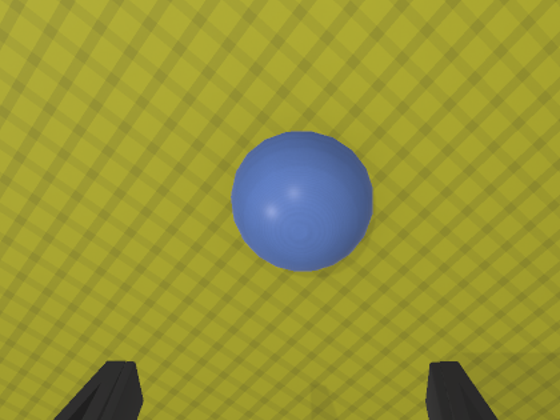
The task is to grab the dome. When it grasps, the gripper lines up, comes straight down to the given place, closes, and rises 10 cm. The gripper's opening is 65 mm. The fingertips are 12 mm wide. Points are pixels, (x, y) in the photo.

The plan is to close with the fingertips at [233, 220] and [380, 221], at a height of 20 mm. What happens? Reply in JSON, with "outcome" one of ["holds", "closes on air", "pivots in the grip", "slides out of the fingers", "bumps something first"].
{"outcome": "slides out of the fingers"}
